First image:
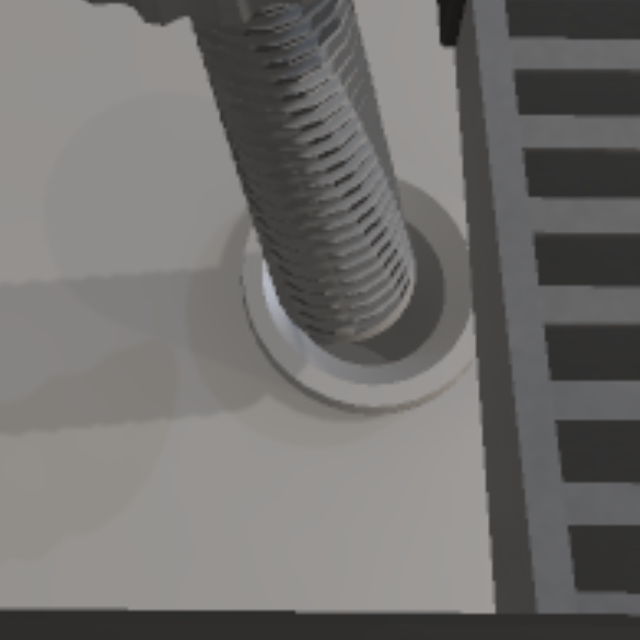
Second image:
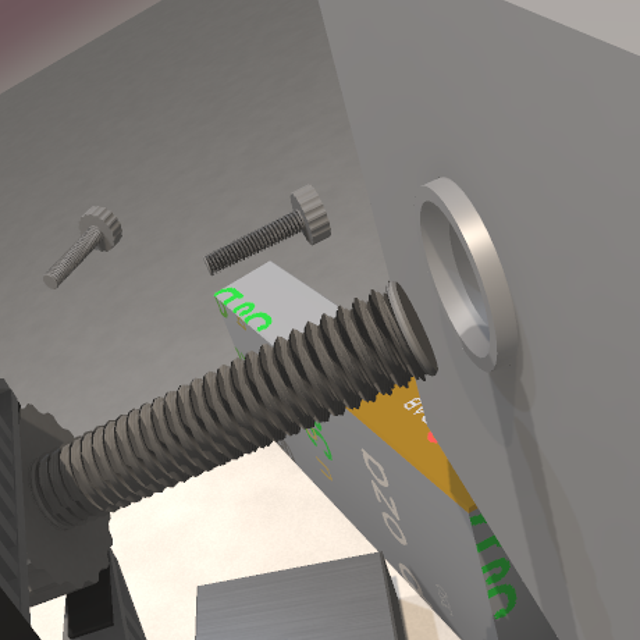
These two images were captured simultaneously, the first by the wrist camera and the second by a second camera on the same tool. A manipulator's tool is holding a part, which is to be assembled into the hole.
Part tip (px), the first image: (346, 279)
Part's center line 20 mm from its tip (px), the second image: (225, 414)

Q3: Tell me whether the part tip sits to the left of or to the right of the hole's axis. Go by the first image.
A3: Left

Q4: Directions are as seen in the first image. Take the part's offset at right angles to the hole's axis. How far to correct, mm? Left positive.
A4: -1.5 mm
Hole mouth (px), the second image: (453, 280)
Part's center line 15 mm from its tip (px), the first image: (310, 151)
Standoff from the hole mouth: 4.2 mm
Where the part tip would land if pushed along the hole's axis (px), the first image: (342, 302)
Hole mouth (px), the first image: (368, 274)

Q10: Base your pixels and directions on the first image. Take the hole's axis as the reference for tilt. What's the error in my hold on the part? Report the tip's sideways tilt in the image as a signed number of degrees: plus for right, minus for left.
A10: 13°

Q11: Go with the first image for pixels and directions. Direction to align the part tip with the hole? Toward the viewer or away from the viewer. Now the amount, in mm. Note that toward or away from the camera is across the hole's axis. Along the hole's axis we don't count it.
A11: 2.3 mm away

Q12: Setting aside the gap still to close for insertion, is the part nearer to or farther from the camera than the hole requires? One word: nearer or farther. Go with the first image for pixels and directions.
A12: nearer
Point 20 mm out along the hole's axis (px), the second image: (242, 366)
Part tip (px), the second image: (417, 326)

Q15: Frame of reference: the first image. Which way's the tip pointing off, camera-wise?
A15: Toward the camera.

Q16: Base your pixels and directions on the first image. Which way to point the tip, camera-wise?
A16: Away from the camera.
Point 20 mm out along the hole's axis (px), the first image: (388, 155)
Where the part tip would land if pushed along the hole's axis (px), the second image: (465, 307)

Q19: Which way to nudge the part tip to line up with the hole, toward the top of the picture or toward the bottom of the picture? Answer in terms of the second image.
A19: Up

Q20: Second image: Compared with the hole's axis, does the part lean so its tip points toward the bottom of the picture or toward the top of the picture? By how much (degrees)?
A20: 4 degrees up

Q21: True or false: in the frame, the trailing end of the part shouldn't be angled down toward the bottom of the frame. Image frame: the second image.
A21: True
